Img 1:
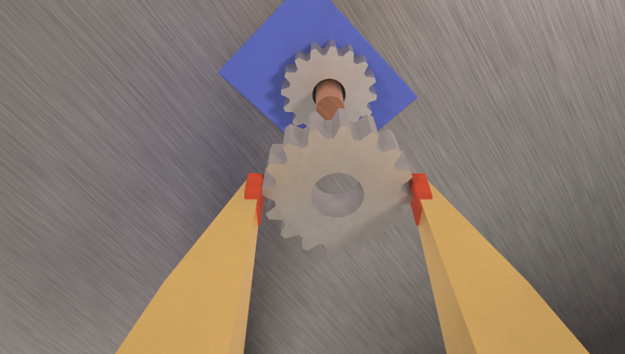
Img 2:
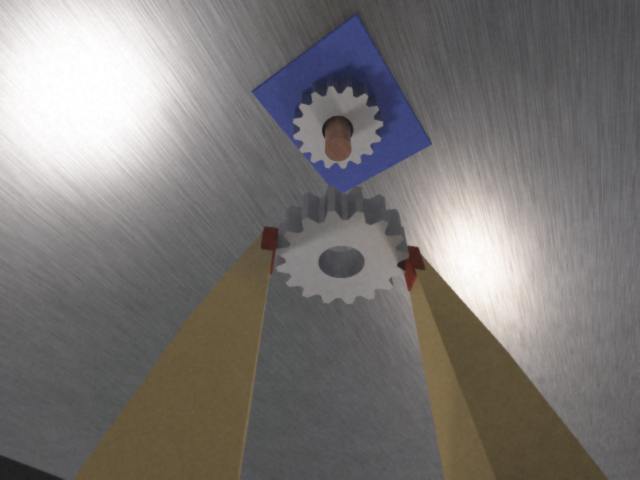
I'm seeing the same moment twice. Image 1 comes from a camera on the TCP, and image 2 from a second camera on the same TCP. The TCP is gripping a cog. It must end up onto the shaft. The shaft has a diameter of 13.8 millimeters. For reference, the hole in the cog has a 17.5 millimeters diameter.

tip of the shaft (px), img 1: (330, 109)
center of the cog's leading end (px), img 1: (335, 173)
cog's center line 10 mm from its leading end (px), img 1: (336, 188)
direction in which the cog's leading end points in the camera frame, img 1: [0.00, -0.50, 0.87]
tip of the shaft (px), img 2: (338, 149)
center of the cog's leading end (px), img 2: (340, 236)
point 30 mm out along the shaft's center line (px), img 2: (339, 183)
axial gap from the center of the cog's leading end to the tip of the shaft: 64.8 mm
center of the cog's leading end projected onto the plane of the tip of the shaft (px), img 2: (338, 152)
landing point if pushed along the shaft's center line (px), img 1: (329, 107)

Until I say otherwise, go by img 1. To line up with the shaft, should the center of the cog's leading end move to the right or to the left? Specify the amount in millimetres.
right, 0.2 mm
